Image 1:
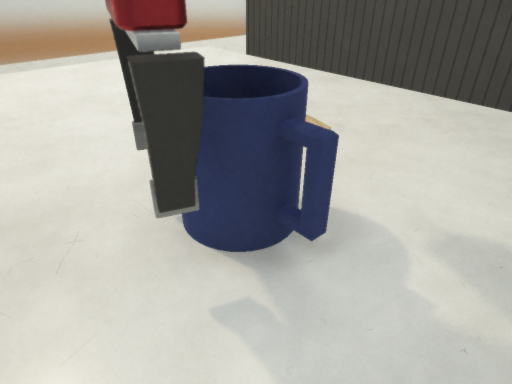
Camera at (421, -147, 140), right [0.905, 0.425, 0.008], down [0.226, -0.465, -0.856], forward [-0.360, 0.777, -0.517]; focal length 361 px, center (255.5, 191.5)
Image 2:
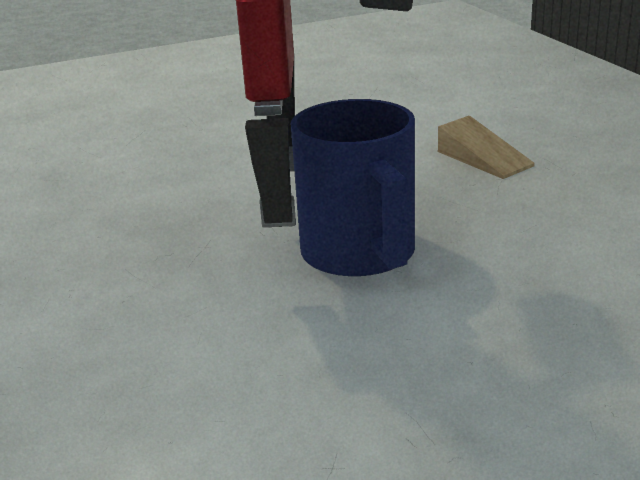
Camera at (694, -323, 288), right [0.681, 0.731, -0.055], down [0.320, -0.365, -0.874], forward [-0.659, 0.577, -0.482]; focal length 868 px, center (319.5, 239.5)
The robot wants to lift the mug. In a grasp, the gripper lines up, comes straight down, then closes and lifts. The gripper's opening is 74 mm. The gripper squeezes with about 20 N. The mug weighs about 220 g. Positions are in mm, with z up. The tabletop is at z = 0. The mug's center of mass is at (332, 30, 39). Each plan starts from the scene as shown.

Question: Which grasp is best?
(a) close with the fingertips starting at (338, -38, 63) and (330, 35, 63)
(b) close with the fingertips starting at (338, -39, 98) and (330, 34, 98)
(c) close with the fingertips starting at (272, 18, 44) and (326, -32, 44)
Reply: (a)

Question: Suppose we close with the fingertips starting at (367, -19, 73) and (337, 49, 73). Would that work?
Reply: Yes

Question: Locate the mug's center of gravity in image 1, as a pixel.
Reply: (245, 166)

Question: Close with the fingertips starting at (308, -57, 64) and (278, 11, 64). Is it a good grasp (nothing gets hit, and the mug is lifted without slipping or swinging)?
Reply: No

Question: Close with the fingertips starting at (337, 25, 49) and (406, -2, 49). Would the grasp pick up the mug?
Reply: Yes

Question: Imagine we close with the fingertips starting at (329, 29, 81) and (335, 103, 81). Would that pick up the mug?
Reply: Yes

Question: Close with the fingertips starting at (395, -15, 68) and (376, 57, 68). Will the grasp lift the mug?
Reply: Yes.

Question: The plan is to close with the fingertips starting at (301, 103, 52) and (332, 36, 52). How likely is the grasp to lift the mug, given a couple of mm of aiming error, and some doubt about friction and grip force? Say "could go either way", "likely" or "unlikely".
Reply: likely
